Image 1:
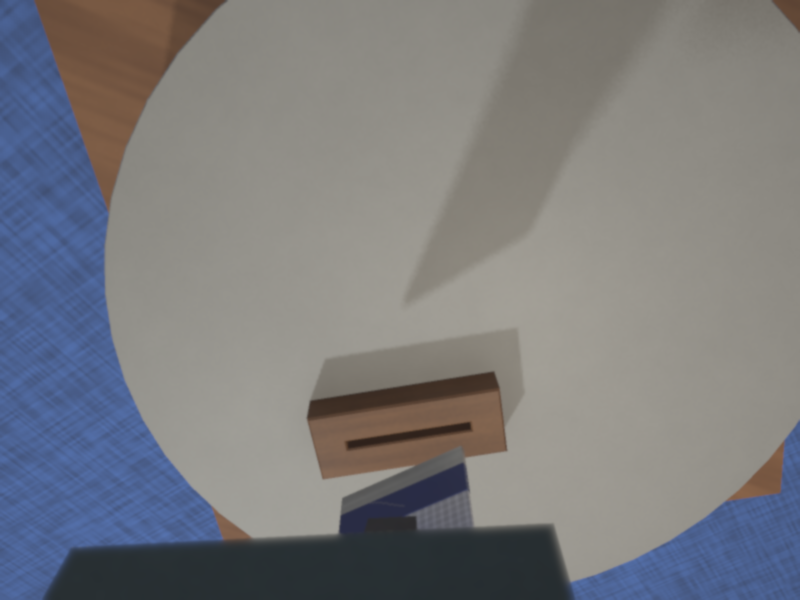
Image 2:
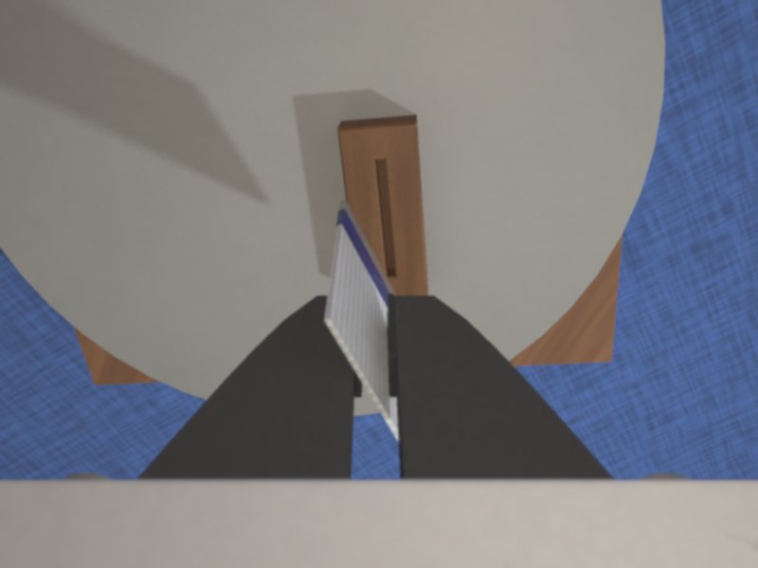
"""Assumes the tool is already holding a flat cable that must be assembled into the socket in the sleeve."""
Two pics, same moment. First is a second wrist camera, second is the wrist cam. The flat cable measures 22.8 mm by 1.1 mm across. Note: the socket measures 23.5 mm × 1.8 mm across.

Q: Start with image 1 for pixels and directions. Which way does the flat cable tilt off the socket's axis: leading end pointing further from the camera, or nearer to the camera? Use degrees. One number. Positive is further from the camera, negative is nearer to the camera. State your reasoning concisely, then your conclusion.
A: Leading end at [401, 474]
10 mm back along its center line: [402, 519]
If it were straight, that would be at [404, 516]
The difference has a component of 3.1 px further from the camera
At about 5.16 px/mm, that's 3.1 / 5.16 = 0.6 mm
Its tail end leans asin(0.6 / 10) = 3° that way, so its leading end points nearer to the camera
=> -3
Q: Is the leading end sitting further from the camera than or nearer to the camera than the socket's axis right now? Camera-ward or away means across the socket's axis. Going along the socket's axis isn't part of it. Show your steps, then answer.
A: Image 1: leading end at [401, 474], socket at [408, 436]
Image 2: leading end at [372, 257], socket at [385, 221]
Let g be the gap along the axis, d the offset away from image 1's camera, and s the offset to the right in image 1
s ≈ -1.6 mm
In image 1 it looks 6.1 mm out along the axis: 0.57 g + 0.82 d + 0.01 s = 6.1
In image 2 it looks -1.4 mm across the axis (right is positive): 0.99 d - 0.1 s = -1.4
Solving: g = 13.0 mm, d = -1.6 mm
=> nearer
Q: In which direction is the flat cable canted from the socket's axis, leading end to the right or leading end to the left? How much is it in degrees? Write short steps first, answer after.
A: Leading end at [401, 474]
10 mm back along its center line: [402, 519]
If it were straight, that would be at [404, 516]
The difference has a component of 1.9 px to the left
At about 6.53 px/mm, that's 1.9 / 6.53 = 0.3 mm
Its tail end leans asin(0.3 / 10) = 2° that way, so its leading end points to the right
=> right, 2°
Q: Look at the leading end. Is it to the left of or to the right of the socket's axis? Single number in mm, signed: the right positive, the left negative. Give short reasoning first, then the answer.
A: Leading end at [401, 474], socket at [408, 436]
Gap along the axis ≈ 13.0 mm
Pushed straight in, it lands at [399, 429]
Its miss has a component of 8.9 px to the left
Scale that way ≈ 5.38 px/mm
Offset = 8.9 / 5.38 = 1.7 mm
=> -1.7
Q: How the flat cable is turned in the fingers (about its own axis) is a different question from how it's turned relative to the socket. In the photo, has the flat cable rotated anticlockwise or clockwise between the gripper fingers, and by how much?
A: It has rotated 26° anticlockwise between the fingers.
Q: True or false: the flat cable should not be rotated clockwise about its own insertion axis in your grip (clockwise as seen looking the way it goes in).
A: False
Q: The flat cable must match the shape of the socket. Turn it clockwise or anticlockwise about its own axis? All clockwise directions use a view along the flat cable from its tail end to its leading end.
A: clockwise
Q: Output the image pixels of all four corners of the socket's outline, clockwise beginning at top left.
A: [345, 442], [470, 422], [471, 430], [347, 449]
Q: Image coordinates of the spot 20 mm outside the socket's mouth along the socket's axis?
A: [414, 509]
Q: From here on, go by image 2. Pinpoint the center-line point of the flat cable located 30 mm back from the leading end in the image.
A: [371, 359]
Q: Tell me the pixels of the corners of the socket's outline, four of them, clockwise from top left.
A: [374, 160], [384, 159], [395, 276], [386, 277]
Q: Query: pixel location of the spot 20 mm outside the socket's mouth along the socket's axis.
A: [379, 266]
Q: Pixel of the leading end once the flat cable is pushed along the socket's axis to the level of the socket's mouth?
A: [377, 228]
